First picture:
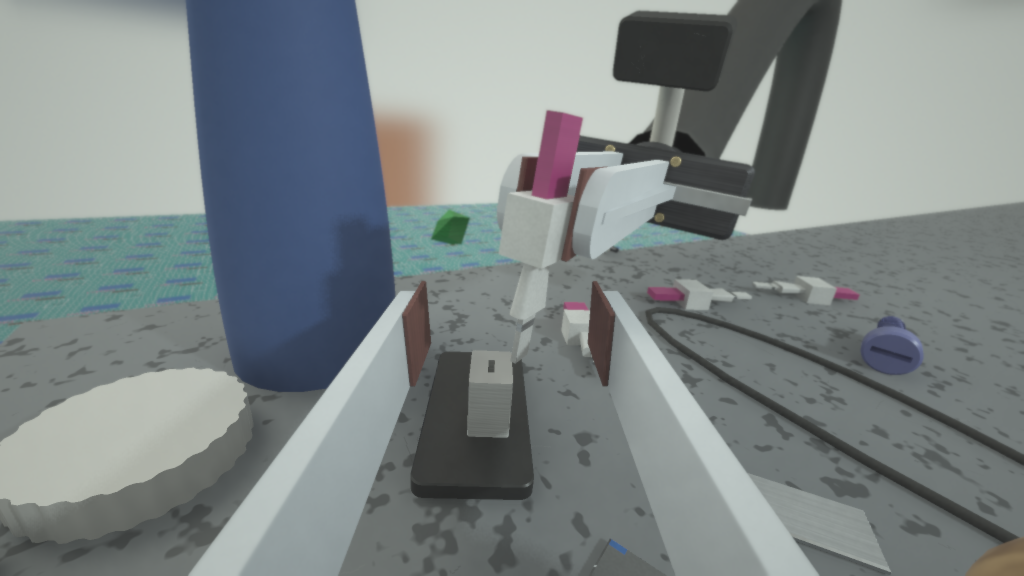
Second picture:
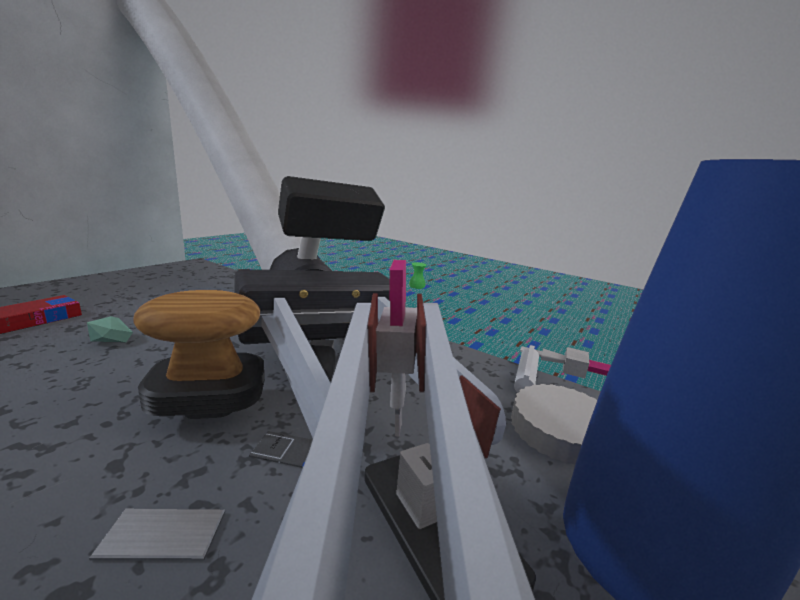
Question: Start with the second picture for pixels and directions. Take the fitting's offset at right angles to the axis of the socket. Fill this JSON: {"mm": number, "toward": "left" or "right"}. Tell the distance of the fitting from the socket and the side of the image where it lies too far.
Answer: {"mm": 13, "toward": "left"}

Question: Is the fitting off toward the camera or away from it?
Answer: away

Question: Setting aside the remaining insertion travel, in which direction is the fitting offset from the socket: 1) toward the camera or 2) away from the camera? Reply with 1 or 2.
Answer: 2

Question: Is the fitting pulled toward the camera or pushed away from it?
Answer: pushed

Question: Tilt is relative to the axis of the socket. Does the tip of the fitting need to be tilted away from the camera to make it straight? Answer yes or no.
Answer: no

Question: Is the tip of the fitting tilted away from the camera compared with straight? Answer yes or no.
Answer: yes

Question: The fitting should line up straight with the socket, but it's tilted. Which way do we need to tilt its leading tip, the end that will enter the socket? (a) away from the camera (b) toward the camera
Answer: b

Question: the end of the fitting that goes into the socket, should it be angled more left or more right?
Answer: left

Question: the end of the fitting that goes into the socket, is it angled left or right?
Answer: right

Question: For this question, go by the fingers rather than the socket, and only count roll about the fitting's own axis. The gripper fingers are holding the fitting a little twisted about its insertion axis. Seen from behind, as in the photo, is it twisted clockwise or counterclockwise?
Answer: Clockwise

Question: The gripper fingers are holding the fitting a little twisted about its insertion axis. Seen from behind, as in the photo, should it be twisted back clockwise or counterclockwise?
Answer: Counterclockwise

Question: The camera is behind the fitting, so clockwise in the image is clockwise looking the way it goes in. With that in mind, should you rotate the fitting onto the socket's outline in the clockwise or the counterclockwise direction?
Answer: Rotate it in the counterclockwise direction.

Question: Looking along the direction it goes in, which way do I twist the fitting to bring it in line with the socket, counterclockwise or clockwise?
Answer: Twist it 34° counterclockwise.

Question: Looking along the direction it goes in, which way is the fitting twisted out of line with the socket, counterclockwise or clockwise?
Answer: It's twisted 34° clockwise out of line.
